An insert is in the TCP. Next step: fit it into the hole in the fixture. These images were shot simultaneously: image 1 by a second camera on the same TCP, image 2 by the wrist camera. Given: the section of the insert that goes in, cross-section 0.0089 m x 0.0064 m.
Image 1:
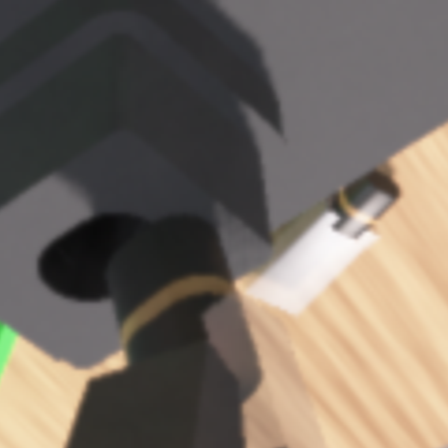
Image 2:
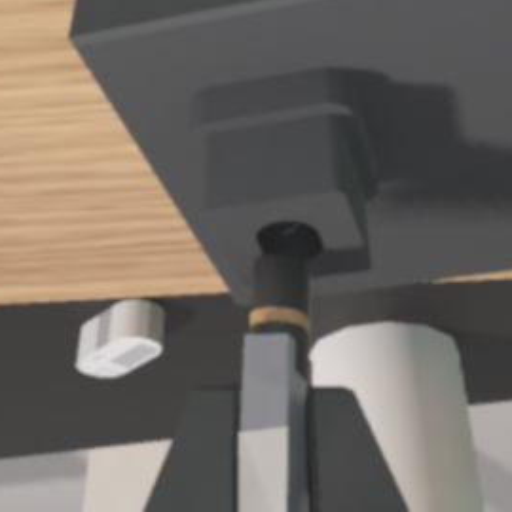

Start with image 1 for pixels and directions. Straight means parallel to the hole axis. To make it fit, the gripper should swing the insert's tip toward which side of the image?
Right

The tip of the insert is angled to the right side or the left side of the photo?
It is angled to the left side.

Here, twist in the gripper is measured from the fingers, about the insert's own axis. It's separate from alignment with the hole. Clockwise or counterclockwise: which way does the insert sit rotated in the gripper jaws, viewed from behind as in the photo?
Counterclockwise

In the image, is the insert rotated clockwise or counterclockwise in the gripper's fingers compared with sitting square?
counterclockwise

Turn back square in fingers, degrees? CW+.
+16°

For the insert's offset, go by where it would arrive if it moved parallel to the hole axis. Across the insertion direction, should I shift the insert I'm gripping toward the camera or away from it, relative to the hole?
I should shift it away from the camera.

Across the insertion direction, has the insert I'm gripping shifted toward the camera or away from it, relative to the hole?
It has shifted toward the camera.

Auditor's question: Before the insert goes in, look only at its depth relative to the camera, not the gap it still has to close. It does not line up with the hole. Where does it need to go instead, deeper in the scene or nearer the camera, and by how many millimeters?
Deeper in the scene, 1 mm

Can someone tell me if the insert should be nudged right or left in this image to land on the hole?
It should be nudged left.
